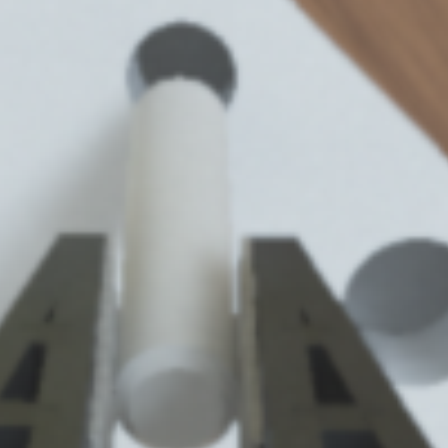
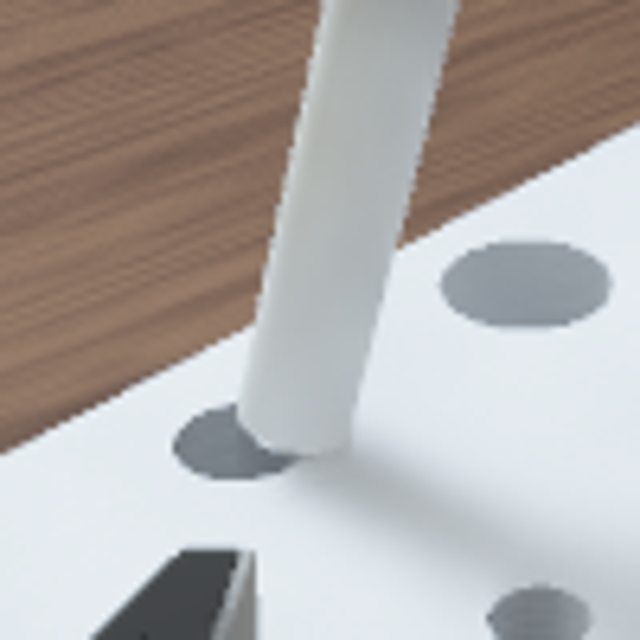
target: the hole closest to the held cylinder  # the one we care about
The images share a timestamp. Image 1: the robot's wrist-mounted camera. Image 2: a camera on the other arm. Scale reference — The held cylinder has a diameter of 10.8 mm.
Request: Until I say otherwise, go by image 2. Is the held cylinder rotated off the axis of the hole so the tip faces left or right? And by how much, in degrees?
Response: 15.0 deg left

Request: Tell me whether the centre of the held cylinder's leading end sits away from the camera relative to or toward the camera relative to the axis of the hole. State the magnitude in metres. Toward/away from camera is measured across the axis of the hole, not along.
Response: 0.0008 m toward
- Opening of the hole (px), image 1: (181, 77)
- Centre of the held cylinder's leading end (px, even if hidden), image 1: (179, 119)
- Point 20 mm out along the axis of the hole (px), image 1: (176, 94)
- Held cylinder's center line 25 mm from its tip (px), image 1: (178, 208)
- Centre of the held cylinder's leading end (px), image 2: (290, 431)
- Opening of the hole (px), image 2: (241, 441)
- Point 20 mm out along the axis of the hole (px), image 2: (222, 255)
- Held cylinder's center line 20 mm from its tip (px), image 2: (333, 247)
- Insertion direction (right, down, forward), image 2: [0.00, 0.77, 0.64]
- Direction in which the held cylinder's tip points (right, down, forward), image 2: [-0.26, 0.76, 0.59]
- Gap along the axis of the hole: 0.0012 m
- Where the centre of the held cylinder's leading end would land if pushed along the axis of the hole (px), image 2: (291, 442)
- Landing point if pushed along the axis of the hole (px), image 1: (179, 118)

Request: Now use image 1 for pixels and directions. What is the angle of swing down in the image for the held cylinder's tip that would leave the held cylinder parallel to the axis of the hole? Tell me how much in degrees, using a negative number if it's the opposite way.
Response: 14.9
